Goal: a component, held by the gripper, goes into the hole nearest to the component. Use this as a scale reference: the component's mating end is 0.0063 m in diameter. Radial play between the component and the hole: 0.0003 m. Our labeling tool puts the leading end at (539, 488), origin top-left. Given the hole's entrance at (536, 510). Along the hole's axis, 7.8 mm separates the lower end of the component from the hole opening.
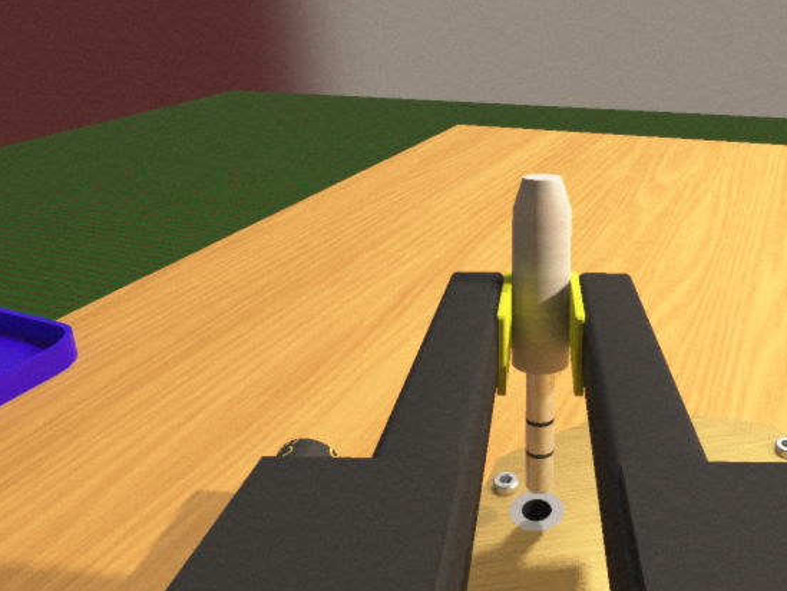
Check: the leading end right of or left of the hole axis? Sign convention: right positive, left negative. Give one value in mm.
0.8

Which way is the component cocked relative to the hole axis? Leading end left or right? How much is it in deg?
2° left

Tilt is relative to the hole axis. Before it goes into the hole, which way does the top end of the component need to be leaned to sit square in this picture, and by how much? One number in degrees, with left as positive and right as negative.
2°

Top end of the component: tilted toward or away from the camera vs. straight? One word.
away

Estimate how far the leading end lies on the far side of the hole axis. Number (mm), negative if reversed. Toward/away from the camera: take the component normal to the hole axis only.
-2.1

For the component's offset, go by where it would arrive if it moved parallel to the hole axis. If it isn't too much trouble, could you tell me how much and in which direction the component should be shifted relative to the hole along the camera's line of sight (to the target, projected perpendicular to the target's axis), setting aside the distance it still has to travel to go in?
2.1 mm away from the camera
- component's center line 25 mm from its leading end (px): (540, 384)
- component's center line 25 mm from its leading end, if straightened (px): (536, 392)
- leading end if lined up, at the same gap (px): (535, 482)
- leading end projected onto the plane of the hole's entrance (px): (540, 516)
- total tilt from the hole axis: 9°
